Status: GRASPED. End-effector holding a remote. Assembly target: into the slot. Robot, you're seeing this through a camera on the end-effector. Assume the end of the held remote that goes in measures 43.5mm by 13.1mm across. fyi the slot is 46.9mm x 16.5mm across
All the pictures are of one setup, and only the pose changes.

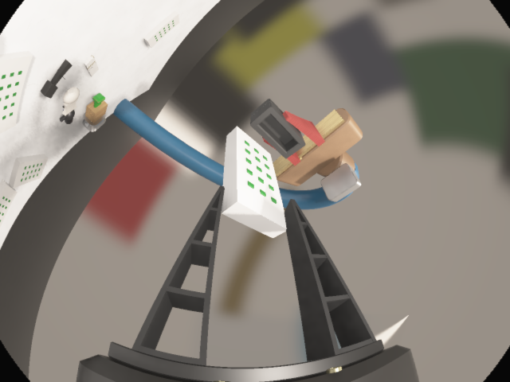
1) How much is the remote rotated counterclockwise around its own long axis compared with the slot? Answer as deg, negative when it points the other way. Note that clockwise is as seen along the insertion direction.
0
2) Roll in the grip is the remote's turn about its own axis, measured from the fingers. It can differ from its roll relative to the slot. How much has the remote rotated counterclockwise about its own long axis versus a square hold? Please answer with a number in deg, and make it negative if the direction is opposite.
-31
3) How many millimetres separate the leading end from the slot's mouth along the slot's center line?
31.2 mm

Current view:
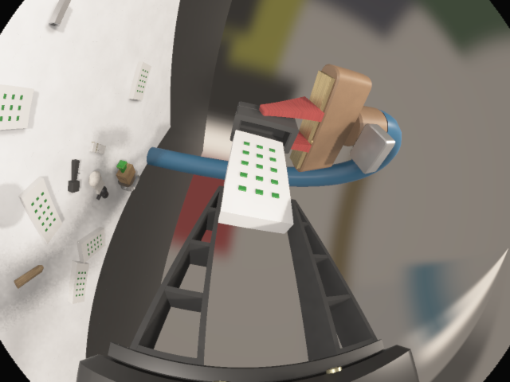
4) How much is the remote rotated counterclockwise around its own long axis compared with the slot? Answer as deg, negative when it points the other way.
-2
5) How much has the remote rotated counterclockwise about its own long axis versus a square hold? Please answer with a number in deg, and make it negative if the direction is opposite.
-2
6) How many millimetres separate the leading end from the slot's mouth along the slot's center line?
9.2 mm

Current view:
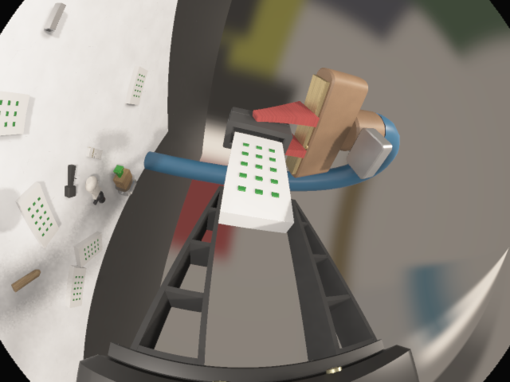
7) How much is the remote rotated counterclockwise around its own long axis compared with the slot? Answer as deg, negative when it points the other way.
0
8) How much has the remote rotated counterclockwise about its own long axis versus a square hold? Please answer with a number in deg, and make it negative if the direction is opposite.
0
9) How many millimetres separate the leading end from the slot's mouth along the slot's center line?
3.0 mm

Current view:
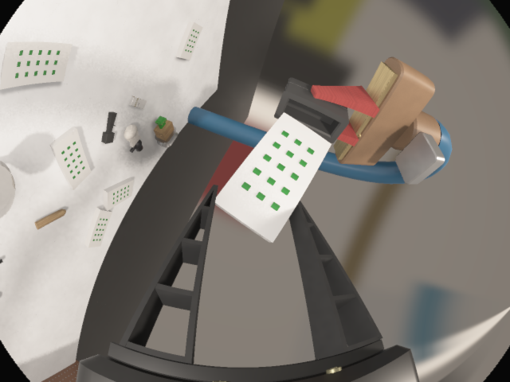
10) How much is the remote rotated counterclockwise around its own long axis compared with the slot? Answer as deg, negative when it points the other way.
0
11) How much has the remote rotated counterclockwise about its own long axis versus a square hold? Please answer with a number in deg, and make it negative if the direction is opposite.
+7
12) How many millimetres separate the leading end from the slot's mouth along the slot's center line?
18.9 mm

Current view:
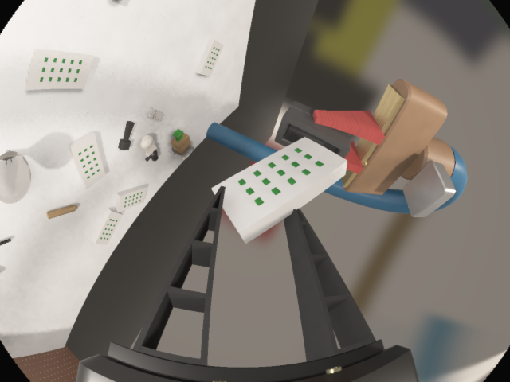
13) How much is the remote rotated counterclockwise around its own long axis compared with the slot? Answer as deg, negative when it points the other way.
+26
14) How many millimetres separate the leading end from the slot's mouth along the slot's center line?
12.2 mm
